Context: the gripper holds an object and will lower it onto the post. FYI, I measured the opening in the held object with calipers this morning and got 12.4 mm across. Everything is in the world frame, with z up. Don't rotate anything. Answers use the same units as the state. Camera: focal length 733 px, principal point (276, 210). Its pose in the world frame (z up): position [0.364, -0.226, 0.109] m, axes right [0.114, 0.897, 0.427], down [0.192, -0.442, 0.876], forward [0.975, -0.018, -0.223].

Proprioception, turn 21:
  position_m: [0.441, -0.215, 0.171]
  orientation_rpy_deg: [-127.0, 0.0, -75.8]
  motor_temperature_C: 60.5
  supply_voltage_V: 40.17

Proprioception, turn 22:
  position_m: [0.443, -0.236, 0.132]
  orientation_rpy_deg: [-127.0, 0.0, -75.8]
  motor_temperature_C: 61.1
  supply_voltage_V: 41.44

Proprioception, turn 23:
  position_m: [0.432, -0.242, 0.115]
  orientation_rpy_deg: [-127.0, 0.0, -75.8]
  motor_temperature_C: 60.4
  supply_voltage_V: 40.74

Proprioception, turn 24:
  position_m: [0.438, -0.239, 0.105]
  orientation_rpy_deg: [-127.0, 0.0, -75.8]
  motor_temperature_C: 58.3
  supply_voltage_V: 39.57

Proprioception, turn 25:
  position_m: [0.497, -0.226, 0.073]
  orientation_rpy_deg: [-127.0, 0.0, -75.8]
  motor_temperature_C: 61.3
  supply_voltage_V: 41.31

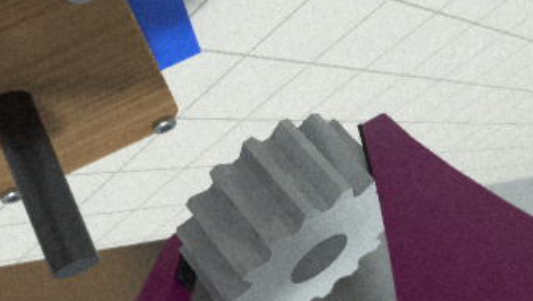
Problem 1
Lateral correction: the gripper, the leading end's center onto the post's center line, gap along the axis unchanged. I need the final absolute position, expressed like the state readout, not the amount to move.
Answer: [0.508, -0.267, 0.073]
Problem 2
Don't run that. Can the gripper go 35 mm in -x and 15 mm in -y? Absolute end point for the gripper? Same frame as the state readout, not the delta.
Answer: [0.462, -0.241, 0.073]
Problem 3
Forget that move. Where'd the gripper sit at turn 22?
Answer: [0.443, -0.236, 0.132]
